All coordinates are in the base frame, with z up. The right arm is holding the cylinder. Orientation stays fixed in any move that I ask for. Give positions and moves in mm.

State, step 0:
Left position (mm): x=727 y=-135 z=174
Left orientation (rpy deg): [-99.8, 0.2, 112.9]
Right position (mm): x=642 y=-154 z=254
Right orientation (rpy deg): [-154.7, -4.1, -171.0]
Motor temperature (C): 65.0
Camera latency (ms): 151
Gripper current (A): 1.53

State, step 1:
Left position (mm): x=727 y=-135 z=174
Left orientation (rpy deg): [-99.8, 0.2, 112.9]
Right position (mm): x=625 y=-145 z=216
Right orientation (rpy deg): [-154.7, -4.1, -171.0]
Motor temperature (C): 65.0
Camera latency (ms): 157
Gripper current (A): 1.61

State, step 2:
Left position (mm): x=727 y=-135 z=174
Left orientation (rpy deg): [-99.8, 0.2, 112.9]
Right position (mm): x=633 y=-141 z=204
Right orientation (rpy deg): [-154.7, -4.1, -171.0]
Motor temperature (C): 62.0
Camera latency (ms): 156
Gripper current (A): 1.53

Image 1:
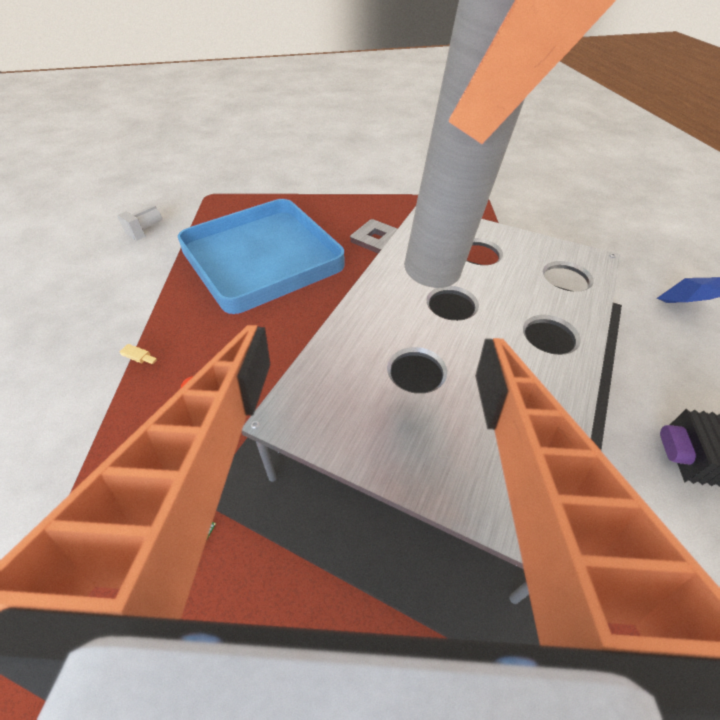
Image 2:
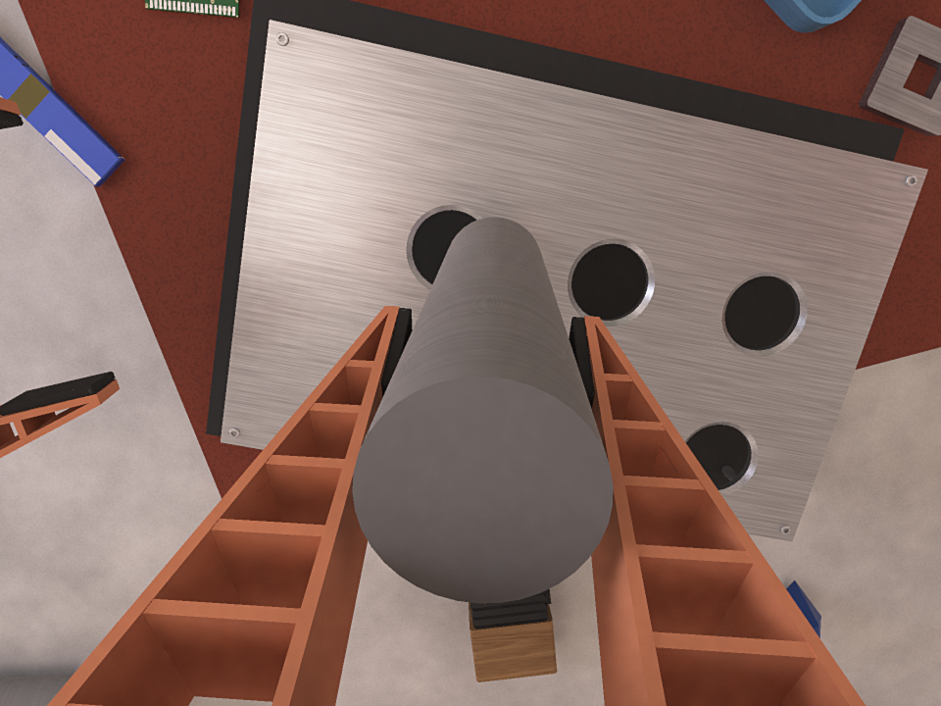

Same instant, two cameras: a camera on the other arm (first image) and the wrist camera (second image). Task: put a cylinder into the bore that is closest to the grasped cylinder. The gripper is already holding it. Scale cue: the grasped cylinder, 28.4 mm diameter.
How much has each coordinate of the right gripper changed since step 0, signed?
x=-9 y=13 z=-50
